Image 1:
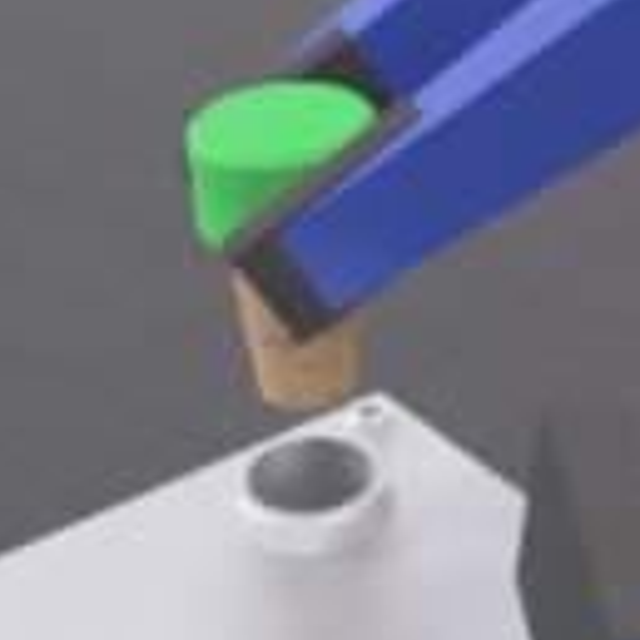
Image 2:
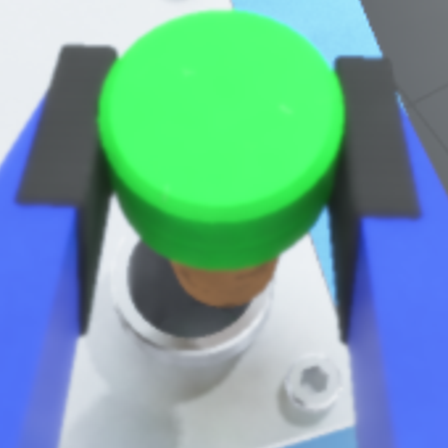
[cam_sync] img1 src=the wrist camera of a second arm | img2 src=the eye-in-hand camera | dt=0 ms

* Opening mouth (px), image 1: (310, 474)
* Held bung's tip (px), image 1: (308, 382)
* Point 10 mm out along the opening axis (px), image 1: (302, 403)
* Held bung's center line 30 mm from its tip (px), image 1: (284, 152)
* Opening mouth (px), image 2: (192, 272)
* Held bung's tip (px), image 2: (225, 256)
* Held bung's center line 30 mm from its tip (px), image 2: (222, 126)
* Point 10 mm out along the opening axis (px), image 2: (189, 239)
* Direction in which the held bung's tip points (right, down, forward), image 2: [-0.02, 0.55, 0.84]
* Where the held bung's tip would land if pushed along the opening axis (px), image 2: (226, 289)
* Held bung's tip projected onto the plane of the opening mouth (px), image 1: (316, 452)

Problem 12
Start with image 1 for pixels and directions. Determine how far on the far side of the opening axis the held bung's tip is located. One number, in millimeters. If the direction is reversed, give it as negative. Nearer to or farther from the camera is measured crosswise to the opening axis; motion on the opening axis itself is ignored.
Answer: 4.4

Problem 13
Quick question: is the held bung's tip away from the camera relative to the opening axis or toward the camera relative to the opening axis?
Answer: Away

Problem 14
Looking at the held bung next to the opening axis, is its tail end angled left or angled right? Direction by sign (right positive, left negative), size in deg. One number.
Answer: 0
